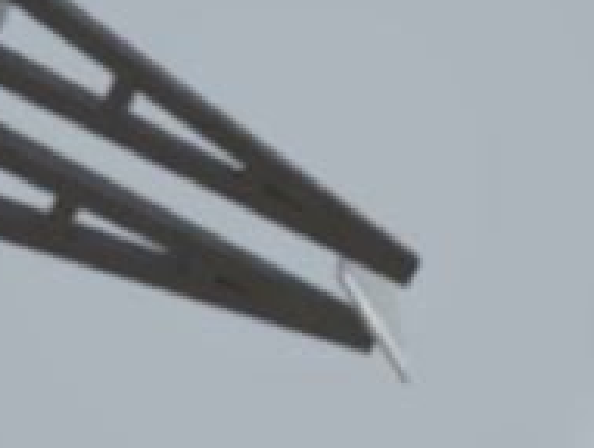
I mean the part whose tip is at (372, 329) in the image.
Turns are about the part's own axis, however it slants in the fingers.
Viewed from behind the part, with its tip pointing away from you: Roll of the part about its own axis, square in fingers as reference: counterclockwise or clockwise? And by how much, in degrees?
Counterclockwise, 30°
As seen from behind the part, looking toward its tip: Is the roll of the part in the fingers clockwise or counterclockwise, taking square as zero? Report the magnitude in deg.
Counterclockwise, 30°
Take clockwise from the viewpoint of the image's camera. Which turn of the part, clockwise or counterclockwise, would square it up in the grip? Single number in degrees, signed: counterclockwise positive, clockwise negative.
30
